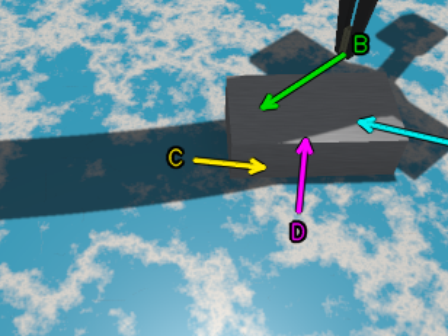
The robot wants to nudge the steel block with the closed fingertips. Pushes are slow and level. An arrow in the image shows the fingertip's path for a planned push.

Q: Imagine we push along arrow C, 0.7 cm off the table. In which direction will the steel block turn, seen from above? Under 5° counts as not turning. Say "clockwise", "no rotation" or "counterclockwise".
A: counterclockwise
